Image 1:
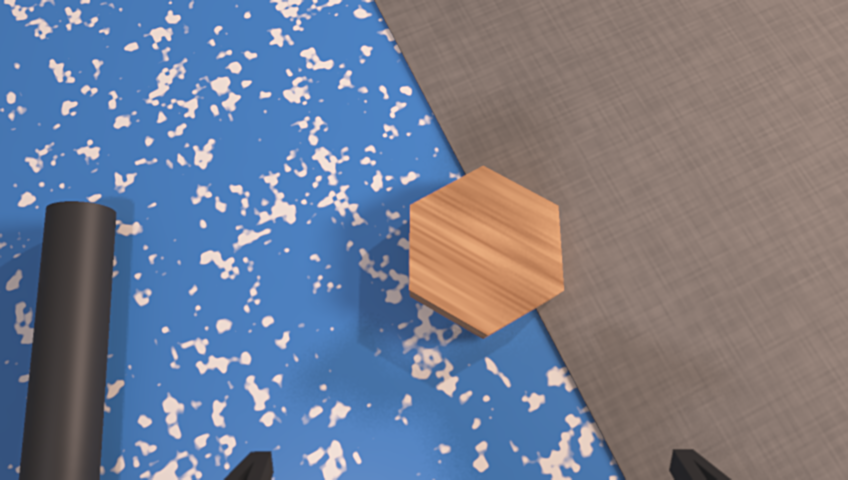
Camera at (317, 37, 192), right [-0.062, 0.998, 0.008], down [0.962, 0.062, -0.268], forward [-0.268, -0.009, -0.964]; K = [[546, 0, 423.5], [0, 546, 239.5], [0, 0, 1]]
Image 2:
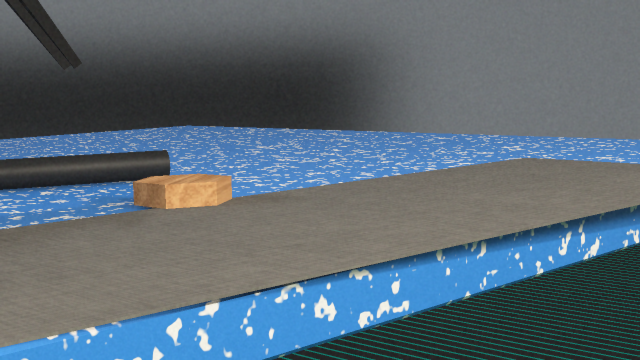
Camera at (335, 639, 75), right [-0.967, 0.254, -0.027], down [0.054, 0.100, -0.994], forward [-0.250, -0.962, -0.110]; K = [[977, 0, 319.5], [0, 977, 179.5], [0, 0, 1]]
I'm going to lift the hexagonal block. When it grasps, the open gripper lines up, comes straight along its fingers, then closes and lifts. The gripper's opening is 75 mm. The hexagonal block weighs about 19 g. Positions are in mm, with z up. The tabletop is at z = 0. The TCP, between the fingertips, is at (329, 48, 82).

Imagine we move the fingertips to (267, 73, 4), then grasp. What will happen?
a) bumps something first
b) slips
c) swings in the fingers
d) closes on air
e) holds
a

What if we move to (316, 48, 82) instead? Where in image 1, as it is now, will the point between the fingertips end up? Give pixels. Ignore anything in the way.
(475, 389)

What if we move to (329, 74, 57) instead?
(577, 455)
